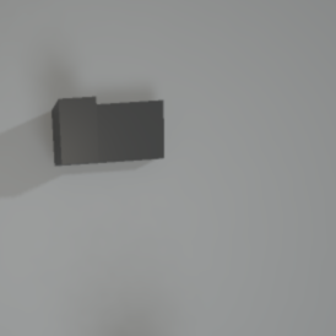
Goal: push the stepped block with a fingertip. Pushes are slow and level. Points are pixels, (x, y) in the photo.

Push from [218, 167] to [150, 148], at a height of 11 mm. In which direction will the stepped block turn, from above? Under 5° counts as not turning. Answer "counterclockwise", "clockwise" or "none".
none
